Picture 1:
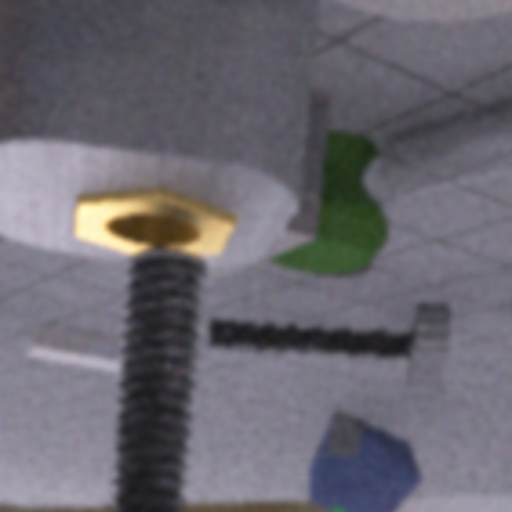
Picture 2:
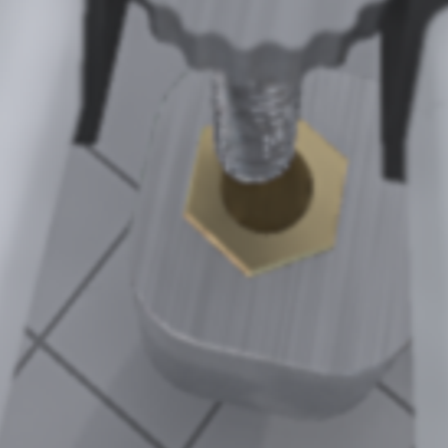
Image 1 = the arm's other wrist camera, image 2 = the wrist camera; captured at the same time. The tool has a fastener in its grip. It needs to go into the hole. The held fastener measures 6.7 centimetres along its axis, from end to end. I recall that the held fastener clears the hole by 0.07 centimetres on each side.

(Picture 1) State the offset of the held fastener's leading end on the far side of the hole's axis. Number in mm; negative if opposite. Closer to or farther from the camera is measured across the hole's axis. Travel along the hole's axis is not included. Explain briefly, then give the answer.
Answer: Picture 1: tip at (167, 259), hole at (152, 231)
Picture 2: tip at (254, 141), hole at (266, 185)
Let g be the gap along the axis, d the offset away from picture 1's camera, and s the offset to the right in picture 1
s ≈ 2.1 mm
In picture 1 it looks 3.1 mm out along the axis: 0.95 g + 0.32 d = 3.1
In picture 2 it looks 4.6 mm out along the axis: 0.24 g + 0.97 d - 0.06 s = 4.6
Solving: g = 1.8 mm, d = 4.4 mm
So: 4.4
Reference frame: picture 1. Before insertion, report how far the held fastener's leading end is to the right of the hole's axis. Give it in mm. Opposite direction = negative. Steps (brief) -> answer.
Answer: Tip at (167, 259), hole at (152, 231)
Gap along the axis ≈ 1.7 mm
Pushed straight in, it lands at (168, 245)
Its miss has a component of 18.1 px to the right
Scale that way ≈ 8.45 px/mm
Offset = 18.1 / 8.45 = 2.1 mm
So: 2.1
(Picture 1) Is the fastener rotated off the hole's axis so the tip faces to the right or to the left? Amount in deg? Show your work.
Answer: Tip at (167, 259)
20 mm back along its center line: (153, 423)
If it were straight, that would be at (149, 423)
The difference has a component of 4.2 px to the right
At about 8.33 px/mm, that's 4.2 / 8.33 = 0.5 mm
Its tail end leans asin(0.5 / 20) = 1° that way, so its tip points to the left
So: 1° left
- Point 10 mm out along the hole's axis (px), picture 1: (142, 315)
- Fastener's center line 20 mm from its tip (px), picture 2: (256, 89)
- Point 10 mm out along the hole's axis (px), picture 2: (270, 163)
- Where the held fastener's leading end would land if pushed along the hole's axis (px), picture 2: (253, 145)
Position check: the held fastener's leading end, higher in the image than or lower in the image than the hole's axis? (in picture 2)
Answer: Higher
